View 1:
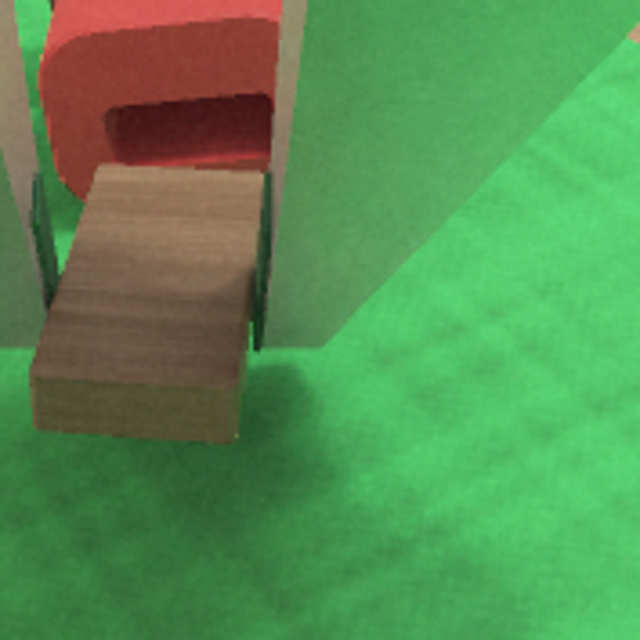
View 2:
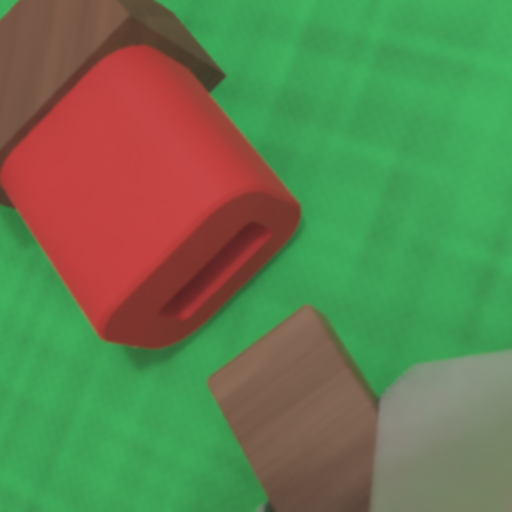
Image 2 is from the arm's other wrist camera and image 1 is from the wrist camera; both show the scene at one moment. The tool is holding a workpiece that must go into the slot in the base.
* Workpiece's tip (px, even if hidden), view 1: (181, 194)
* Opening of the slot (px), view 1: (190, 132)
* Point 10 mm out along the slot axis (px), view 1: (188, 181)
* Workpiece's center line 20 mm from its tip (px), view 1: (157, 302)
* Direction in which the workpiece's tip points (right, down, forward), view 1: [0.10, -0.58, 0.81]
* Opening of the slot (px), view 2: (216, 272)
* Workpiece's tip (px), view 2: (264, 345)
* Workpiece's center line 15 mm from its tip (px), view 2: (321, 442)
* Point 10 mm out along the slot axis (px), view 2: (257, 327)
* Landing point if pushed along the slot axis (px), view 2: (212, 275)
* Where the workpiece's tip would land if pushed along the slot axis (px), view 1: (184, 132)

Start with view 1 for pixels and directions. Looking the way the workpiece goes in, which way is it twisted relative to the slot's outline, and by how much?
Clockwise, 7°

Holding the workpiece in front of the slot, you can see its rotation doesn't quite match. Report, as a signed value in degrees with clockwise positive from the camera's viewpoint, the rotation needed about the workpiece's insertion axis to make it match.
-7 degrees

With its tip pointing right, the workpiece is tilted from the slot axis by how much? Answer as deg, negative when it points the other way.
5

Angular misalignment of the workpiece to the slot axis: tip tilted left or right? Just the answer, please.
Right

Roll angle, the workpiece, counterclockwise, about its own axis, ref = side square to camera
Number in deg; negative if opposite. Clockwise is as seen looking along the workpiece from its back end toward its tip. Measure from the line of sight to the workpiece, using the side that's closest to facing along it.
11

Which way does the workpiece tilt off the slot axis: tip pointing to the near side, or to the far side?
Far side

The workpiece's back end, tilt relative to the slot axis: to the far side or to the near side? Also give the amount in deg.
4° to the near side

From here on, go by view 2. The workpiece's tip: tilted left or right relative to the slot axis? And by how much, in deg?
6° right

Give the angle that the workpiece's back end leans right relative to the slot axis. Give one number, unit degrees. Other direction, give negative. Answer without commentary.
-6
